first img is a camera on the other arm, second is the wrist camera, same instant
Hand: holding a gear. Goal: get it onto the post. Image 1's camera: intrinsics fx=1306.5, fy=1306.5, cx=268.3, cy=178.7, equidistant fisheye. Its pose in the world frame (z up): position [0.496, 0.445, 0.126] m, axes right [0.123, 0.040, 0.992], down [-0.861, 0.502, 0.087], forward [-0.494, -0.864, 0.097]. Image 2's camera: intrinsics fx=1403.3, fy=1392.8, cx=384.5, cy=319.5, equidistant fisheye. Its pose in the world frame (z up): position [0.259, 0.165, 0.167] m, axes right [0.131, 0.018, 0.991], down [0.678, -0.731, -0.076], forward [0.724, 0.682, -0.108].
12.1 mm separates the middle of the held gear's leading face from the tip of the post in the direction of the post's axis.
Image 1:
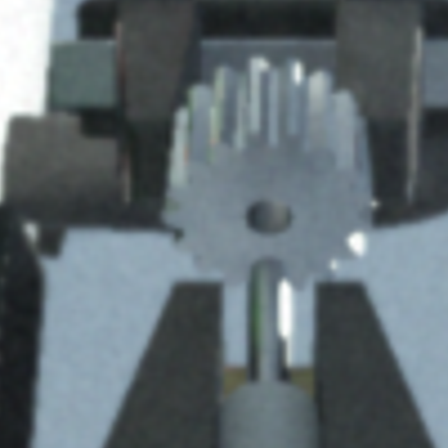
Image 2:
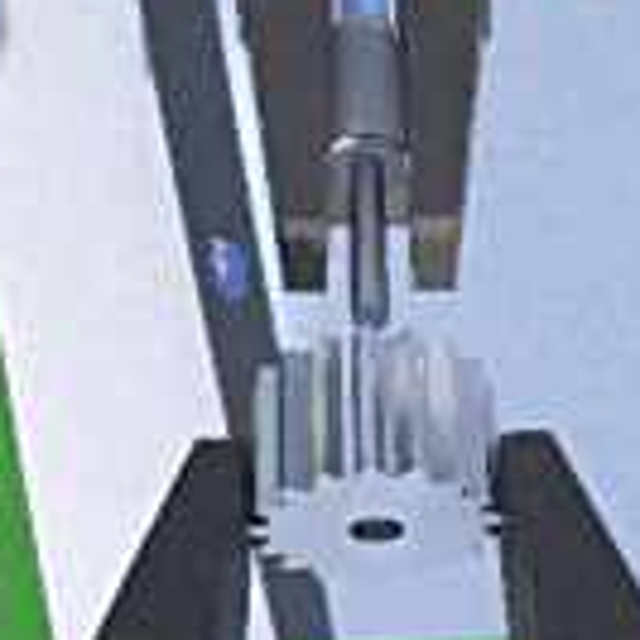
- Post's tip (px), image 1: (268, 272)
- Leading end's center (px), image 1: (268, 217)
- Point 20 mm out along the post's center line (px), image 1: (268, 199)
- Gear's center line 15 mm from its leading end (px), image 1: (269, 157)
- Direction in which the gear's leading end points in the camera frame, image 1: [-0.01, 0.61, -0.79]
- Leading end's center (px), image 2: (371, 395)
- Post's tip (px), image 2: (370, 318)
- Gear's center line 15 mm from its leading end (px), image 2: (375, 496)
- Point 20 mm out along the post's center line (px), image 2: (372, 434)
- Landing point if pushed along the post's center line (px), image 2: (370, 327)
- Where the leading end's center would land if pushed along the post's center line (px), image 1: (268, 262)
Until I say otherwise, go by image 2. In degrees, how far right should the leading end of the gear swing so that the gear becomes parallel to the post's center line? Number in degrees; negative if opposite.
1
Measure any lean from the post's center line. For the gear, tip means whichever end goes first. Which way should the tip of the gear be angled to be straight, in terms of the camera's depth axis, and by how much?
Away from the camera, 8°
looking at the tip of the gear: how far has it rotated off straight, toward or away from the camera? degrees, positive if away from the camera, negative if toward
-8°
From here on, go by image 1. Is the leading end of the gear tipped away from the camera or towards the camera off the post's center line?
Away
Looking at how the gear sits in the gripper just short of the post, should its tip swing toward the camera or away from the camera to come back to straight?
Its tip should swing 8° toward the camera.
